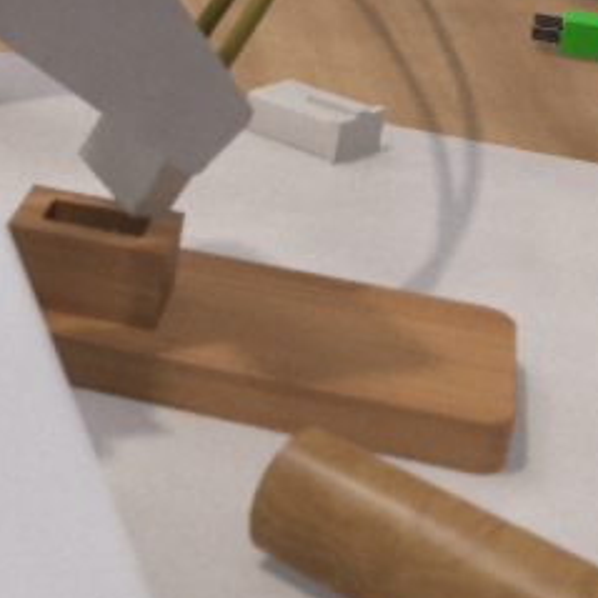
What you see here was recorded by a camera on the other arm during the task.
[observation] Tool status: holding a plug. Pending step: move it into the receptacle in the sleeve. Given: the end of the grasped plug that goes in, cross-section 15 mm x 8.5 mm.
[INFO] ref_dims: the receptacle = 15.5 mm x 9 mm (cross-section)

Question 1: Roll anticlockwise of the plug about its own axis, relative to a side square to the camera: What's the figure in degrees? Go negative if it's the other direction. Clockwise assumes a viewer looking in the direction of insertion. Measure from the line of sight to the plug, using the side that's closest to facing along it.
-34
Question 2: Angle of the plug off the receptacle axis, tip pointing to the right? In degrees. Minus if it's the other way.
-23
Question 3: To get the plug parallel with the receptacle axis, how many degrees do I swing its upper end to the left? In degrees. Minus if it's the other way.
23
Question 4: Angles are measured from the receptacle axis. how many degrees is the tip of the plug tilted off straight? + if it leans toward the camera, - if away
-8°
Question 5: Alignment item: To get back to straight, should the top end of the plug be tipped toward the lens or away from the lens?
The top end should be tipped 8° away from the lens.
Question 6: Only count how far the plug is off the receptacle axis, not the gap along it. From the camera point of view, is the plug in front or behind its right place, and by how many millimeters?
Behind, 5 mm
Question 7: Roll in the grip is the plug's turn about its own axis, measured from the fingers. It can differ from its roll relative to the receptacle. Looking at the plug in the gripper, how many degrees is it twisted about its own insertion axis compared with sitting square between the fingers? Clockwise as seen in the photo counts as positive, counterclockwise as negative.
-20°
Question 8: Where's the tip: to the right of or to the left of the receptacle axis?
Right
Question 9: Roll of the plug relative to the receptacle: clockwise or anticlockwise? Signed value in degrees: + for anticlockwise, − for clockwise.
-36
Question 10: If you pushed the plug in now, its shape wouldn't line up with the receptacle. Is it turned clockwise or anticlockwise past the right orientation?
It's turned clockwise past it.
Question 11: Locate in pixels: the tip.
(120, 184)
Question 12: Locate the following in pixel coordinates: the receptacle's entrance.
(97, 217)
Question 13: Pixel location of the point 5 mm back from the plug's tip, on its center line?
(137, 159)
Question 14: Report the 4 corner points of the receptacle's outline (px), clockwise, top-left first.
(53, 198), (153, 217), (142, 238), (40, 218)
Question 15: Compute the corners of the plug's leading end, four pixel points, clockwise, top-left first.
(74, 152), (111, 152), (168, 216), (130, 218)
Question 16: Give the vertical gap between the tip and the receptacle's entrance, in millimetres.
4 mm
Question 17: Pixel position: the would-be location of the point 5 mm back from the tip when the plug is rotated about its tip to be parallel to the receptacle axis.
(125, 154)
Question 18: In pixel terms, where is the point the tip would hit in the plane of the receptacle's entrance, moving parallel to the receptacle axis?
(117, 209)
